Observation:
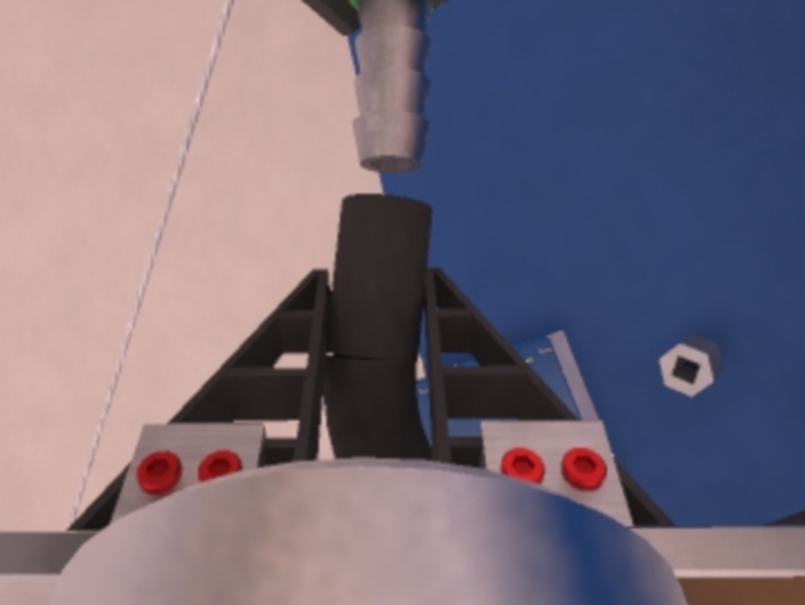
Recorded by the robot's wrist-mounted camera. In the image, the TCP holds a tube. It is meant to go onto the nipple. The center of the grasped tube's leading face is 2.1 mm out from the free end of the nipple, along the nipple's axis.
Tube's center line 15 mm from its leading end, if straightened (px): [385, 282]
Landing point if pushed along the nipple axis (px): [387, 192]
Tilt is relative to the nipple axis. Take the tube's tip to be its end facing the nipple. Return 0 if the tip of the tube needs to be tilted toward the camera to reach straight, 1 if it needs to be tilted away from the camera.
1
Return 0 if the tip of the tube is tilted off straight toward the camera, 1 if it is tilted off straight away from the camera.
0
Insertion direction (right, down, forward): [0.02, -0.98, 0.20]
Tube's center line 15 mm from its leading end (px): [379, 282]
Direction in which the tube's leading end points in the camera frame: [0.10, -0.98, 0.16]
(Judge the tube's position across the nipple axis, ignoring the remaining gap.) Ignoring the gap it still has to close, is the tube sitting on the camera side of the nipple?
No
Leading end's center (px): [387, 203]
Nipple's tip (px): [390, 164]
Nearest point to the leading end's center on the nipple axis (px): [389, 177]
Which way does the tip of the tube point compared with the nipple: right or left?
Right
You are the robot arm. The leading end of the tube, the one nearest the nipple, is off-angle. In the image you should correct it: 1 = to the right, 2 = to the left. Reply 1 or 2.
2
